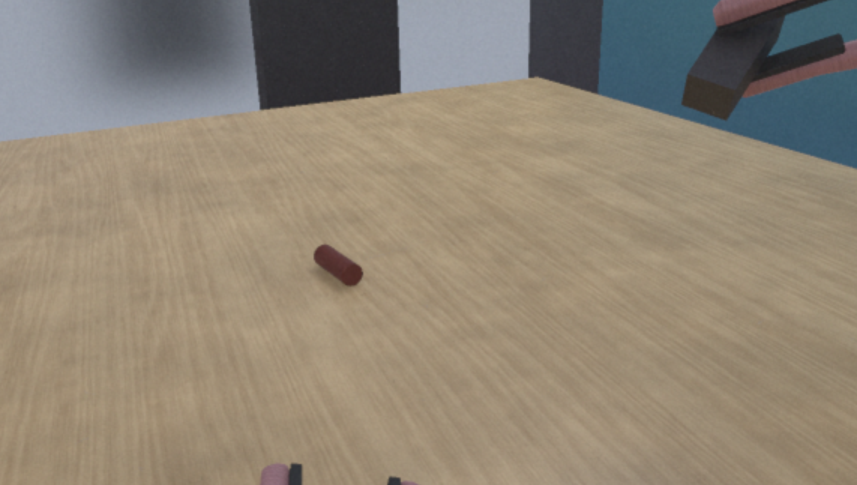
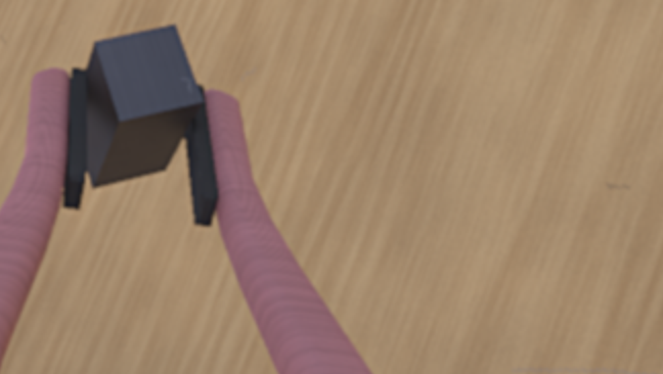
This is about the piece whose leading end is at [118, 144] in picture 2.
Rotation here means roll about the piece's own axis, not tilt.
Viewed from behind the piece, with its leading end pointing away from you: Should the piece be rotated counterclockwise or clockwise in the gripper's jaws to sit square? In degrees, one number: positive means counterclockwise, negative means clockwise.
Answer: -22
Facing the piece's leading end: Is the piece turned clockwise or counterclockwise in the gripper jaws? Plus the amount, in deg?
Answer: clockwise, 22°
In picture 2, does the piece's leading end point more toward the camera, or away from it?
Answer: away
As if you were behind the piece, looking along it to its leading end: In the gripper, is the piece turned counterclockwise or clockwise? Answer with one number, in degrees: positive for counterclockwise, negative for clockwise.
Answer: 22
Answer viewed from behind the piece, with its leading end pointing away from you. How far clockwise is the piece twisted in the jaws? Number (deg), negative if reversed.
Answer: -22
